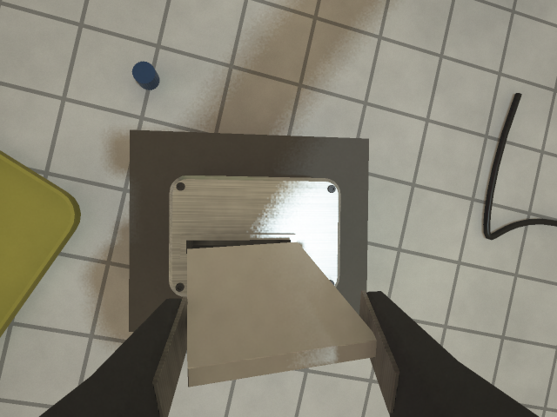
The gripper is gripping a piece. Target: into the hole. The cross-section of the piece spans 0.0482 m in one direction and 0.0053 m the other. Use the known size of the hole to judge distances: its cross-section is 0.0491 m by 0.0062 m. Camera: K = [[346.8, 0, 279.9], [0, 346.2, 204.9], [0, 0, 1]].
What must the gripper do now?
Swing the piece's tail end 7° to the left and 14° toward the top of the picture, pivoting on its leading end. Shift the piece 2 mm to the left. Then push it straight in.
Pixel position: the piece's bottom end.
(244, 250)
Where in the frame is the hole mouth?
(239, 246)
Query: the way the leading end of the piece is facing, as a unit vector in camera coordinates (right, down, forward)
[-0.25, -0.26, 0.93]
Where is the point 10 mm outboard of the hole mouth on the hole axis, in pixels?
(240, 249)
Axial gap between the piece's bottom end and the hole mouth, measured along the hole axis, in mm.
Can't tell exactly when looking along the axis: roughly 0 to 16 mm. A look from the side would help.
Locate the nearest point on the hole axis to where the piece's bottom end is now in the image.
(240, 250)
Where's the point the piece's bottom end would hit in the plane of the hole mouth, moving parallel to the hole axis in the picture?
(243, 246)
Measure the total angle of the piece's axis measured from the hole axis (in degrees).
16
